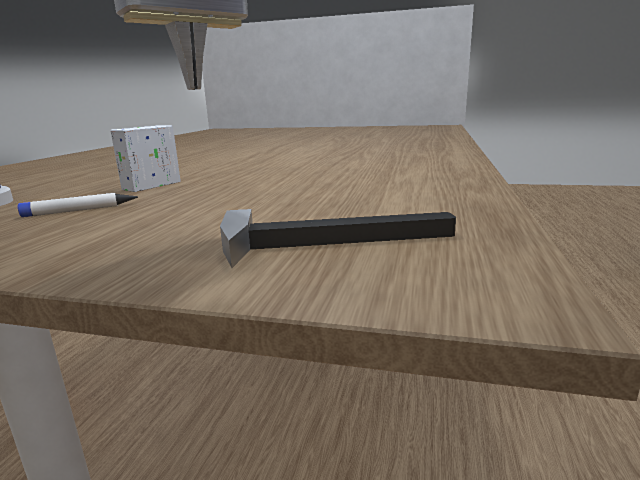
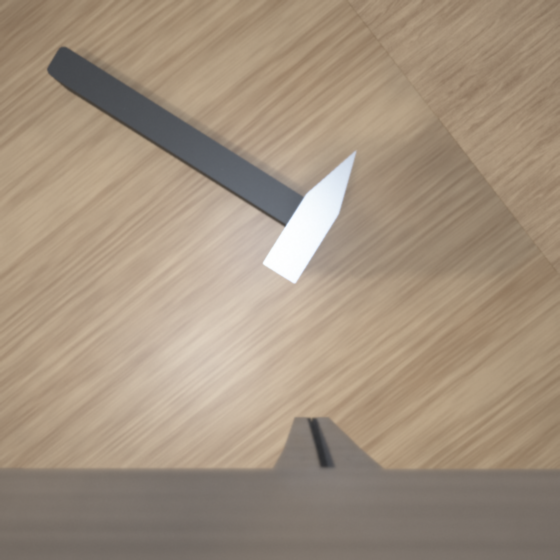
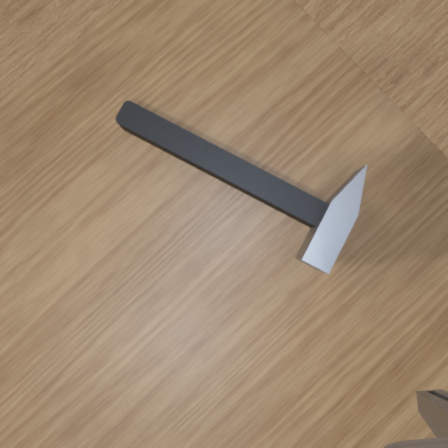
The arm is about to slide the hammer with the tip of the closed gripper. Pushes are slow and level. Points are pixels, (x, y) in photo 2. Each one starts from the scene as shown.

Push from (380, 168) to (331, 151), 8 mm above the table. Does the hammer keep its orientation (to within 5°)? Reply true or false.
false

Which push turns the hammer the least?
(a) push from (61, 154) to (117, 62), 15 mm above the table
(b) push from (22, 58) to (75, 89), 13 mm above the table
(b)

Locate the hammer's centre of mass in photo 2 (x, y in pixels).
(293, 216)

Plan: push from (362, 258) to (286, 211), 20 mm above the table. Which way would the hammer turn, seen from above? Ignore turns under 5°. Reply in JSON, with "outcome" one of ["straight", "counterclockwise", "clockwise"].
{"outcome": "straight"}

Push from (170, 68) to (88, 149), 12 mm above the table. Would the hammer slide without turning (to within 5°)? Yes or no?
No

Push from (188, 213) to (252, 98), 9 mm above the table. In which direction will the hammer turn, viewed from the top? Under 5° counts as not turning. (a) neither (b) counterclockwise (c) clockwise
c

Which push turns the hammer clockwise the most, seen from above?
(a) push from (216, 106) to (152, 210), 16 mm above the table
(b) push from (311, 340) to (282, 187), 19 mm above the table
(b)

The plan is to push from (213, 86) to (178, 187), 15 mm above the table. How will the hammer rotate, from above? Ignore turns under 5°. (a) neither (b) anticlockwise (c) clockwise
b

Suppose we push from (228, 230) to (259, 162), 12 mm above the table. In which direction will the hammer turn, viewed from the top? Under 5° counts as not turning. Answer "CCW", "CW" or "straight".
CW

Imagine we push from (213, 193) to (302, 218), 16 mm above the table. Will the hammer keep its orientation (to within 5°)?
No.
